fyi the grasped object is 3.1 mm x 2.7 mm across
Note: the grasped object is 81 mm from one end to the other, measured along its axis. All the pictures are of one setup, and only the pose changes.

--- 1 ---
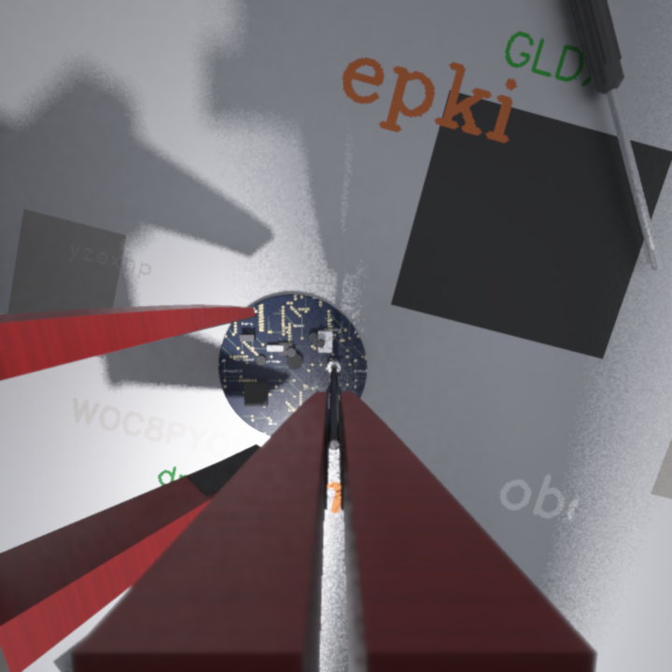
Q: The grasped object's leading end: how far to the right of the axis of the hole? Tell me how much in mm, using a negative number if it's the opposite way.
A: 0.0

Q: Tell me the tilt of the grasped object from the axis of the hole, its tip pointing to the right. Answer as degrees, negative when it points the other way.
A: 0

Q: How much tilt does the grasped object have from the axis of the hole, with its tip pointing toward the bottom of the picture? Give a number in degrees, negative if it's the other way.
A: 0

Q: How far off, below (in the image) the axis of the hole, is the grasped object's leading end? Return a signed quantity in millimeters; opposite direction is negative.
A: 0.0
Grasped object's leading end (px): (334, 370)

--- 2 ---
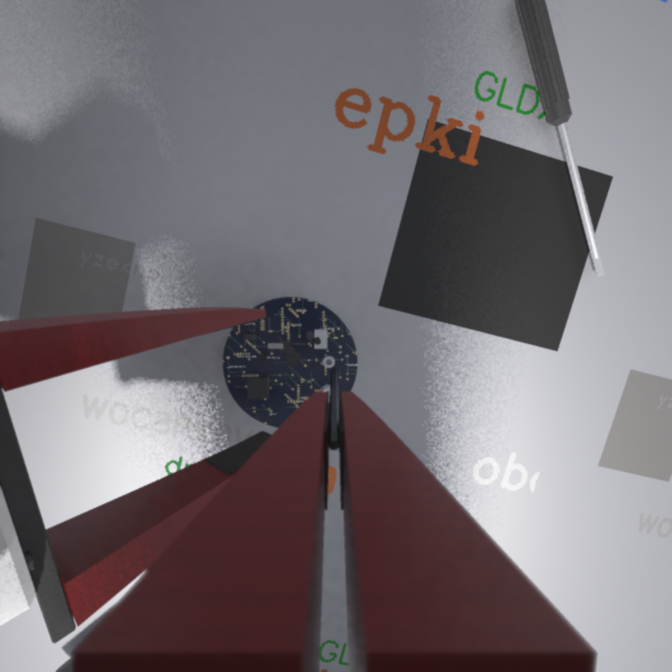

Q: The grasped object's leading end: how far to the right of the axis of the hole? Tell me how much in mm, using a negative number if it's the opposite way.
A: 0.6

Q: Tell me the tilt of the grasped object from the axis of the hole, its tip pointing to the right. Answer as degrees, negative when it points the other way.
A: 4

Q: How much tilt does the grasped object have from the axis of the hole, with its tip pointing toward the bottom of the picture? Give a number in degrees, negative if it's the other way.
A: 0

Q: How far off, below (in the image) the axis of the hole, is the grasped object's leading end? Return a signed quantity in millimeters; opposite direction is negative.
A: -2.2
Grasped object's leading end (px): (334, 370)

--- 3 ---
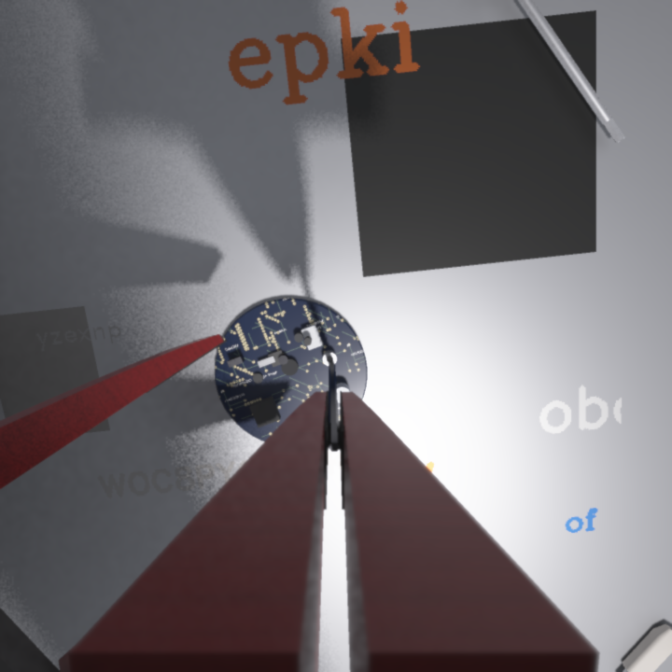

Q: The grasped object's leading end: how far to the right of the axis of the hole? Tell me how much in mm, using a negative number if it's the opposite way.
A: 0.9

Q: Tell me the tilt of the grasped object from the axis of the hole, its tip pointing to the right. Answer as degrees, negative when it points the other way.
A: 0

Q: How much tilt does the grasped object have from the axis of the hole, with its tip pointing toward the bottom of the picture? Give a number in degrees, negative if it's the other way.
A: 0

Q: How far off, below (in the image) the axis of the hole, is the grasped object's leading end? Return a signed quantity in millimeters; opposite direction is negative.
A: 2.6
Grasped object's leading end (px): (331, 365)

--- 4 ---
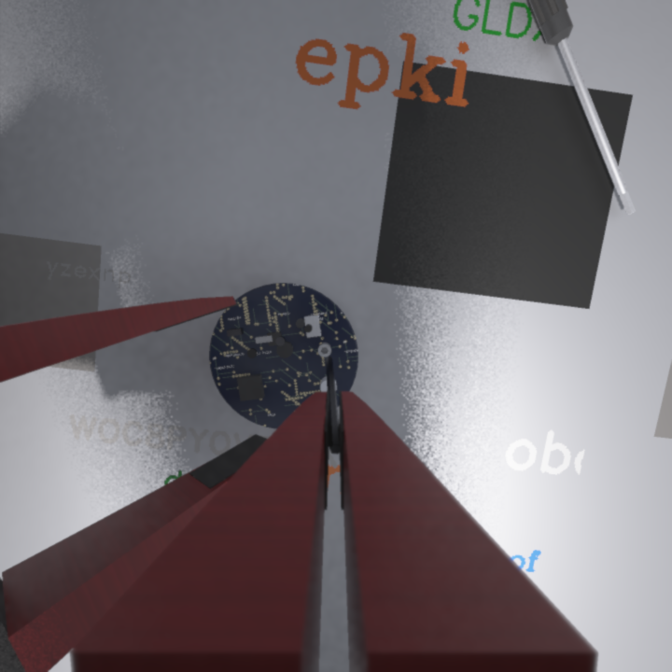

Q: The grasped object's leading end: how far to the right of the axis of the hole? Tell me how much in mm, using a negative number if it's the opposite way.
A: 2.1

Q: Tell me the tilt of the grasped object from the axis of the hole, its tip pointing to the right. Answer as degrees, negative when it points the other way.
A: -1

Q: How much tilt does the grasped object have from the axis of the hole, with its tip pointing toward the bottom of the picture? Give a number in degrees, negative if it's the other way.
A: -5

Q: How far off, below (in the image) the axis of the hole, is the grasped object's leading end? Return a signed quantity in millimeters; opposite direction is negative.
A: 2.5
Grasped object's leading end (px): (329, 359)

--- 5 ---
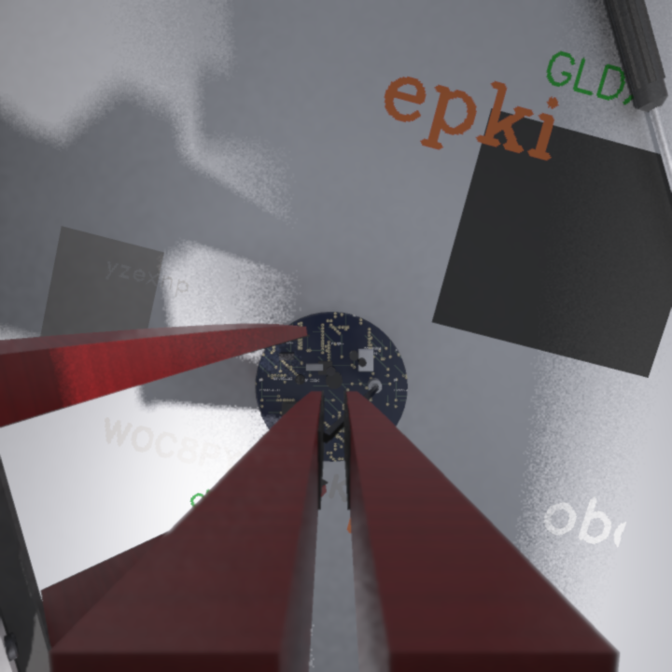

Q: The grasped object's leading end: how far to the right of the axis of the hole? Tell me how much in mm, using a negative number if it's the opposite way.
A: -0.1

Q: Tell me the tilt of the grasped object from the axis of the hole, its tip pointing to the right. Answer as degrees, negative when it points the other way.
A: 15

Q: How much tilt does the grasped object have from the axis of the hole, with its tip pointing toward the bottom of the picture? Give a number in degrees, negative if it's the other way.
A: 5

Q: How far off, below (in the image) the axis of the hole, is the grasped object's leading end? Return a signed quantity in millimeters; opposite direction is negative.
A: 0.1
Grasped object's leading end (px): (375, 388)

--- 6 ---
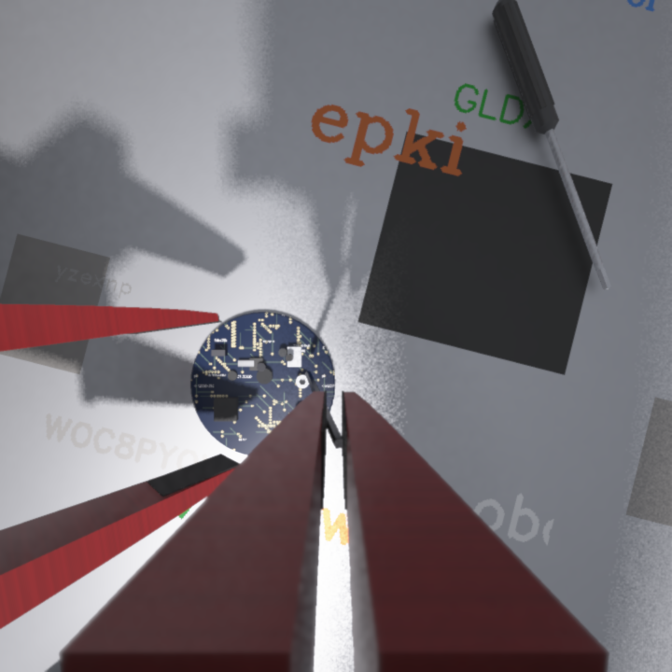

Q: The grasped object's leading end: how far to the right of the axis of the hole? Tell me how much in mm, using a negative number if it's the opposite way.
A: 3.6

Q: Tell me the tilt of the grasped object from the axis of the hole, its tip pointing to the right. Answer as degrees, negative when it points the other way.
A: -9

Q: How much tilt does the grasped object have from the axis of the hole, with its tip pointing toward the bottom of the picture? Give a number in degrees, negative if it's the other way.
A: -6

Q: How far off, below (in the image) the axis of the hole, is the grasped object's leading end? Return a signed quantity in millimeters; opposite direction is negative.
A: -4.9
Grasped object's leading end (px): (308, 374)

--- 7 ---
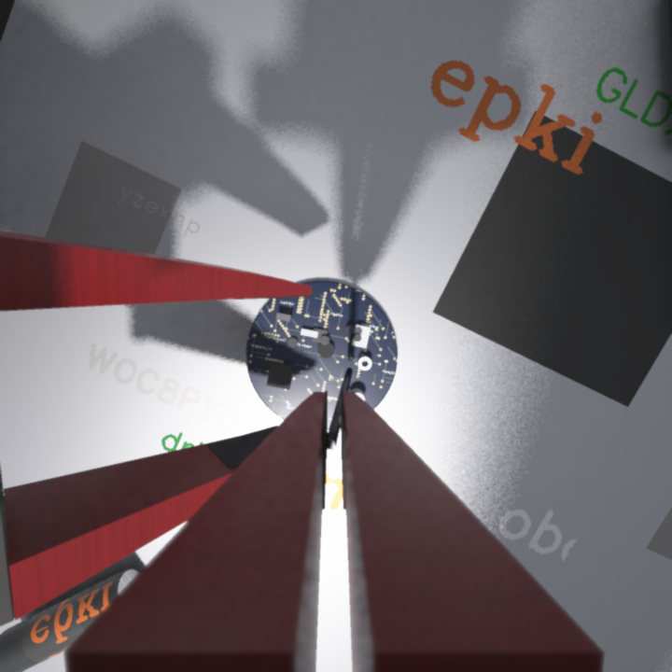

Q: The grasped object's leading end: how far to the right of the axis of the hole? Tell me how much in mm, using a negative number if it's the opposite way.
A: -7.1

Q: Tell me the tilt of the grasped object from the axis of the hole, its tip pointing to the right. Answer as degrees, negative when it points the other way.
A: 6

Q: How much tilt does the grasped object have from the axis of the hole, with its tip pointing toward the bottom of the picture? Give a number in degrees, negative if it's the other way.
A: 0

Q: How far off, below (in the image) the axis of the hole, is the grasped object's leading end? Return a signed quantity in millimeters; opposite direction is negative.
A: 2.5
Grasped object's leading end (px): (349, 370)

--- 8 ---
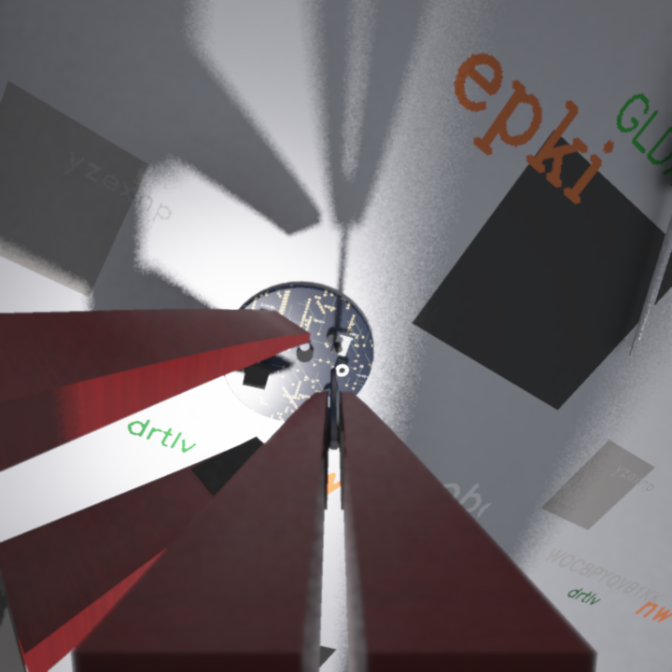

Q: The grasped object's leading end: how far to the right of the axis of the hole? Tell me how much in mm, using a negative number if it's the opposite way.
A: -3.5

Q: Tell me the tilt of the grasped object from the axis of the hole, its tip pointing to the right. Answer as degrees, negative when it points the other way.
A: 3

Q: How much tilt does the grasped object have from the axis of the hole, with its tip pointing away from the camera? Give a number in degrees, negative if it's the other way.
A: 17

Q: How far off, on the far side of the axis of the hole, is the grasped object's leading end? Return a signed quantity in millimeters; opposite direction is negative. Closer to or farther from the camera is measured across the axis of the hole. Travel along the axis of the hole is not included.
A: -4.0
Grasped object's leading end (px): (334, 370)
